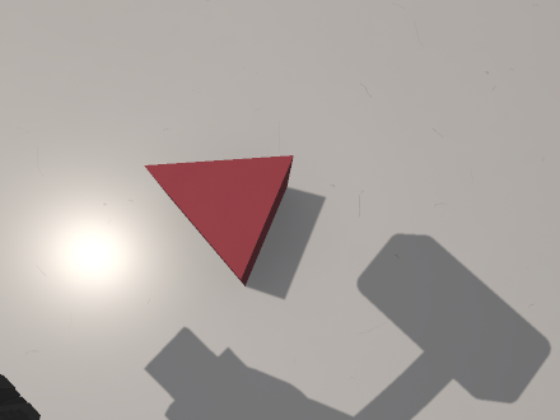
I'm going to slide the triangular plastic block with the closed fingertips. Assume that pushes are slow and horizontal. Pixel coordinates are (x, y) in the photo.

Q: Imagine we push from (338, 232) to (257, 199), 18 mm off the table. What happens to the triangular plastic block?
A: It slides, and turns counterclockwise by about 25° (seen from above).
